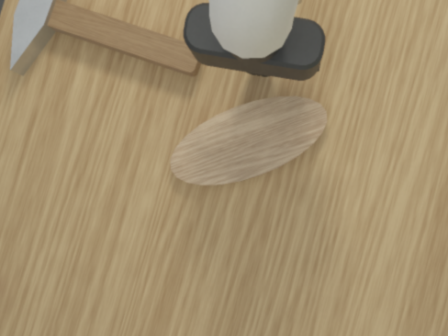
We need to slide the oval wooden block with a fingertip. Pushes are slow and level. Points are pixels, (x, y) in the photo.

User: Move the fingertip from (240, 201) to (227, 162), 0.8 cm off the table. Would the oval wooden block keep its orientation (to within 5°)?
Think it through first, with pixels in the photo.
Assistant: In the photo, it goes mostly up.
The center of mass is at (249, 140).
The push's line passes left of the center of mass.
Pushing up, left of the center of mass, turns it clockwise.
Answer: No.
